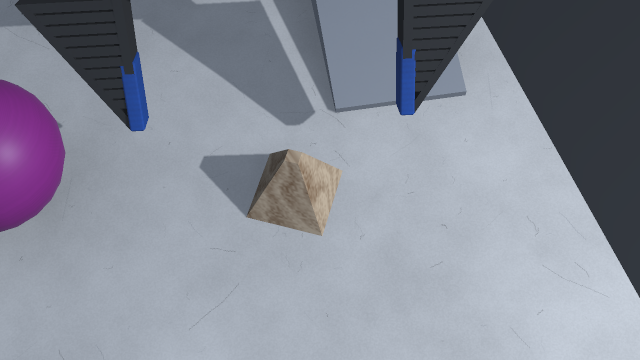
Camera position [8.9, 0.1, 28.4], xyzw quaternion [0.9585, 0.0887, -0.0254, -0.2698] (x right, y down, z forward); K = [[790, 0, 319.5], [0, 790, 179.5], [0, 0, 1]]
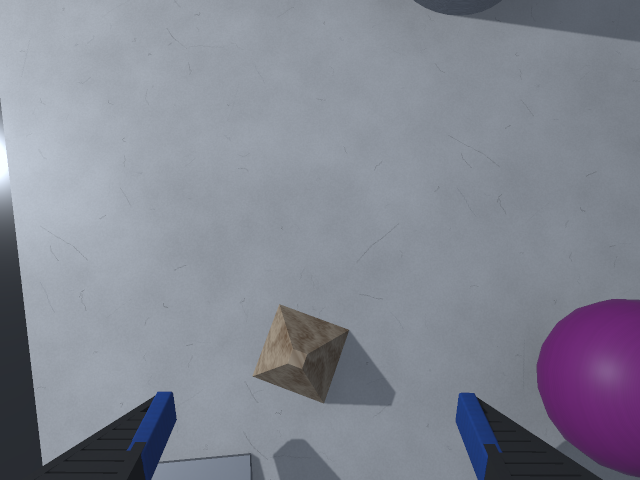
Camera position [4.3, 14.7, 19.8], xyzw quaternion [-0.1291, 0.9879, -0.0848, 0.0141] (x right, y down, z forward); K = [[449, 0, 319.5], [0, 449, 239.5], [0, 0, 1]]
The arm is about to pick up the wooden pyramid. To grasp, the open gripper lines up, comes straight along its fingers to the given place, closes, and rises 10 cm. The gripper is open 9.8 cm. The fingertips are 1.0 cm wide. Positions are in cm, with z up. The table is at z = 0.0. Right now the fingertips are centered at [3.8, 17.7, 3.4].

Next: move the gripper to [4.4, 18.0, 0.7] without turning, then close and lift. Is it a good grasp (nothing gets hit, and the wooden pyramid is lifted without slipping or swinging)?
No

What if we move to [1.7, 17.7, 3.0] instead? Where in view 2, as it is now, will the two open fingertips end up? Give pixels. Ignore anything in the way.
[233, 419] and [510, 420]
